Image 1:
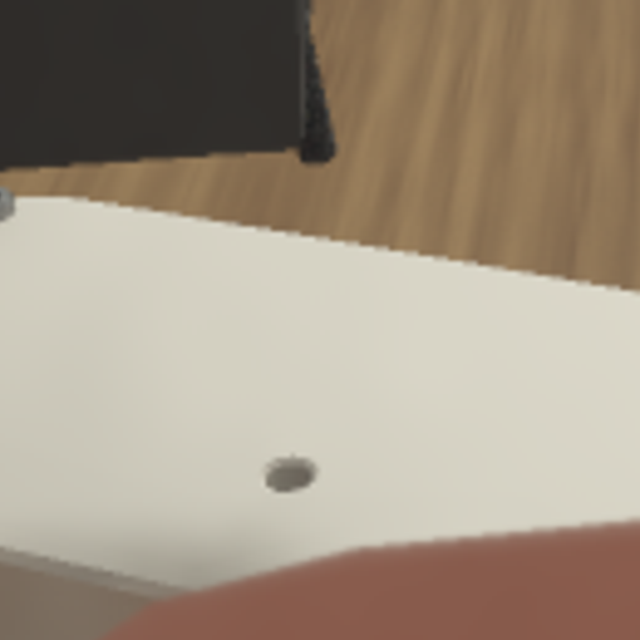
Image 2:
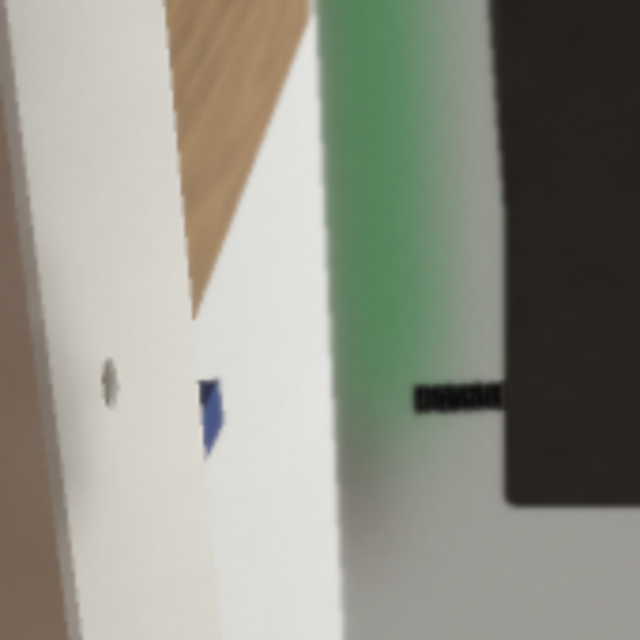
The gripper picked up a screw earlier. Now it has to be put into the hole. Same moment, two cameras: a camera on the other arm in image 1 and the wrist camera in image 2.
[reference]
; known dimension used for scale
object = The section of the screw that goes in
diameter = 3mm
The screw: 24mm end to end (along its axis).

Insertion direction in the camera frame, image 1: [-0.05, 0.80, 0.60]
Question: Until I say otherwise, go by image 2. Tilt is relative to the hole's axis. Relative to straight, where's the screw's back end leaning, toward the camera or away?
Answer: It's leaning toward the camera.
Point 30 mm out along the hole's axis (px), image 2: (444, 374)
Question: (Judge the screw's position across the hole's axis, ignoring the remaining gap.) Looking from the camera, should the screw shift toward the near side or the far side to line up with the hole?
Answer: Near side
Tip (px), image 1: (318, 154)
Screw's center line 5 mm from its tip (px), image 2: (467, 397)
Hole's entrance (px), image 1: (288, 473)
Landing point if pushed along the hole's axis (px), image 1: (341, 456)
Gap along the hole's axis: 0.0271 m
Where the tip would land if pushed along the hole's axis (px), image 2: (123, 407)
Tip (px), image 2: (415, 399)
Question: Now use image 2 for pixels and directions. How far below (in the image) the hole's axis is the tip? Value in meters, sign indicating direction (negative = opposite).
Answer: 0.0022
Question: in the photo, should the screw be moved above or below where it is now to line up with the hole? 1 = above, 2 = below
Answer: 1
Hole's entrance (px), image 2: (110, 383)
